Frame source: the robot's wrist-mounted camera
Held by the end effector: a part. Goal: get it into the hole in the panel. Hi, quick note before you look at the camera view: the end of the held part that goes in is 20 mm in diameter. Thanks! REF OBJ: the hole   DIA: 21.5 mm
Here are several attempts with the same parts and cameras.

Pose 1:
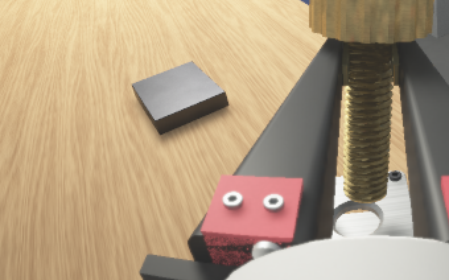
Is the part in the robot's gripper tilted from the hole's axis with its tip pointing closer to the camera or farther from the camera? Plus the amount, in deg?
10° closer
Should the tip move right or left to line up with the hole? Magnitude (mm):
5.7 mm left
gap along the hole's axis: 16.6 mm

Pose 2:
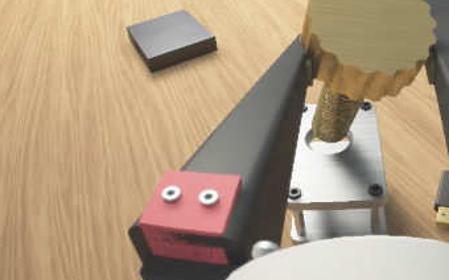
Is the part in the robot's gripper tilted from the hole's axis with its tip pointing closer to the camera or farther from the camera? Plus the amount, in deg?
28° farther
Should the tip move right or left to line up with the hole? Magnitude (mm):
0.9 mm left
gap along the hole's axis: 4.6 mm

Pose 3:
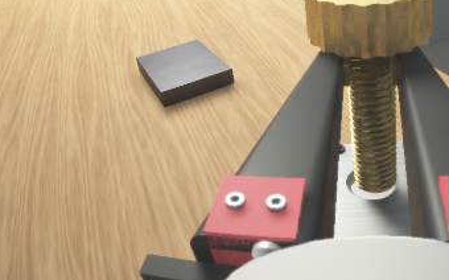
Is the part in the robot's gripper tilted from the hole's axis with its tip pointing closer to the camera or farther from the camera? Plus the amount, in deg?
1° closer
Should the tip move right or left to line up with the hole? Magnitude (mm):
1.4 mm left
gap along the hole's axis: 3.7 mm

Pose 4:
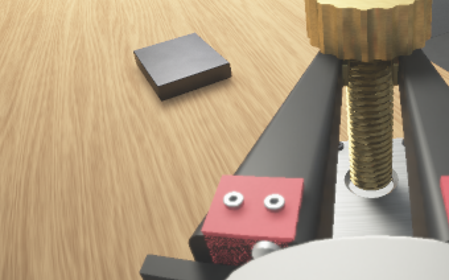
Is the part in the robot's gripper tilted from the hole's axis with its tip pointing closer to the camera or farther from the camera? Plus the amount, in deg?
0°
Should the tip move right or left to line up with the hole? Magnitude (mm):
0.0 mm
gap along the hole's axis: 0.9 mm

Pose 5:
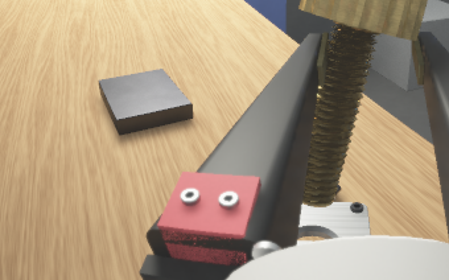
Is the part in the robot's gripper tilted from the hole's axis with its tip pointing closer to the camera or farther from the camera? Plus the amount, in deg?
14° closer
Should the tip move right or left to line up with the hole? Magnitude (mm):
0.9 mm right
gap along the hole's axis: 26.4 mm

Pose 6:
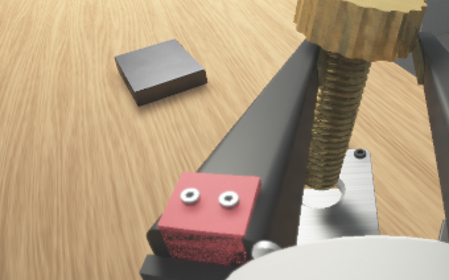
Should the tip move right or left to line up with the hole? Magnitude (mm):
0.3 mm right
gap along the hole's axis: 10.8 mm

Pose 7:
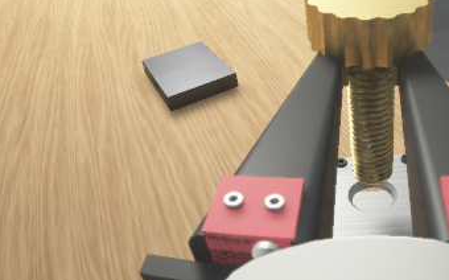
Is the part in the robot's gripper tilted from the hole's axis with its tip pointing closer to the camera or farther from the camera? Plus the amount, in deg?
3° farther
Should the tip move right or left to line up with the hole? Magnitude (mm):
0.2 mm left
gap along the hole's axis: 21.5 mm

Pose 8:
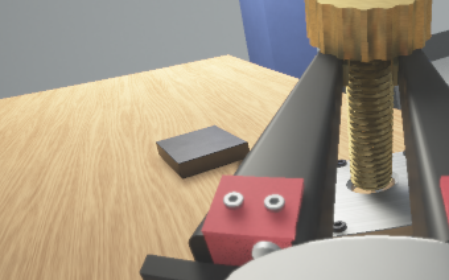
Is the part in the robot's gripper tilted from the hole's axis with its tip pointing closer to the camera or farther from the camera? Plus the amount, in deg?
18° farther
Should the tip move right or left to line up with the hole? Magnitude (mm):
0.3 mm right
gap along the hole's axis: 3.1 mm
